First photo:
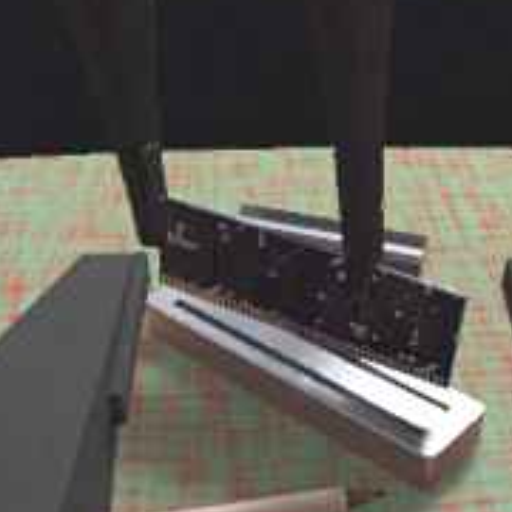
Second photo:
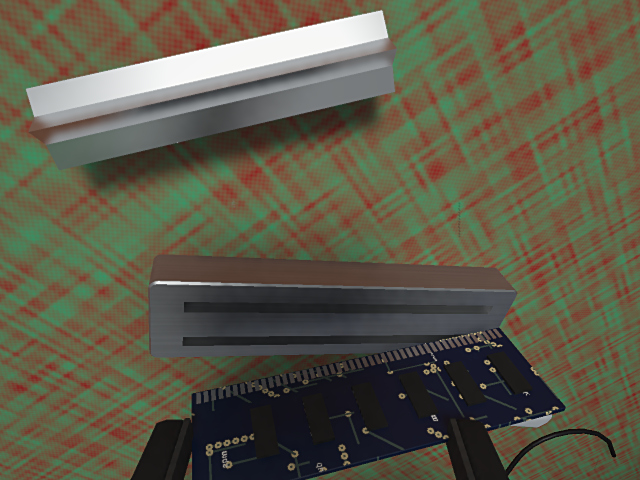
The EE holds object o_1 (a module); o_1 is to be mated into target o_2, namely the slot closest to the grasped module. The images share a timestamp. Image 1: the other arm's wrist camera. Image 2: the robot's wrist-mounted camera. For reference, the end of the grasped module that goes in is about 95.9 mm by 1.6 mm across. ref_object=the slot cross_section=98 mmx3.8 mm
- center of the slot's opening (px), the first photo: (287, 361)
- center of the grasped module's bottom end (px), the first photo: (294, 332)
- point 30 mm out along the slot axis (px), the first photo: (287, 274)
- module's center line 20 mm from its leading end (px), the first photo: (299, 274)
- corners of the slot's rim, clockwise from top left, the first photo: (172, 304), (180, 299), (425, 429), (417, 436)
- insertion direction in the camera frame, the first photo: [0.00, 0.83, 0.56]
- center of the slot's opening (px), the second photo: (343, 339)
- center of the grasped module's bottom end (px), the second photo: (356, 359)
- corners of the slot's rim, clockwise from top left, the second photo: (184, 336), (476, 334), (472, 342), (184, 346)
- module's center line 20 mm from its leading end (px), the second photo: (380, 417)
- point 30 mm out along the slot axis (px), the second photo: (370, 424)
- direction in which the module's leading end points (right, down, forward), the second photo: [-0.25, -0.53, 0.81]
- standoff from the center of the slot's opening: 10 mm
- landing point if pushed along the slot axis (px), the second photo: (348, 335)
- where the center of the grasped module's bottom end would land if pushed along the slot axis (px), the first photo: (294, 359)
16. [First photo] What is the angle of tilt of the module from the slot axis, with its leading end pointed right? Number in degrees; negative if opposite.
-3
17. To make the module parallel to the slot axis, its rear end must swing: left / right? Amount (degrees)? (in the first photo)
3° left
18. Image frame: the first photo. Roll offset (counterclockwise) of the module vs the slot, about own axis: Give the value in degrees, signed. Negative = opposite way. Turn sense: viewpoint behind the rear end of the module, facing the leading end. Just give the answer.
12
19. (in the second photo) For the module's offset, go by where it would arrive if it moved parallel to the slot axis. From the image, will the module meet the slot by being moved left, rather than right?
Yes
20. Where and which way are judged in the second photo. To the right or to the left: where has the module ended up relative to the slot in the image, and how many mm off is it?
To the right, 2 mm
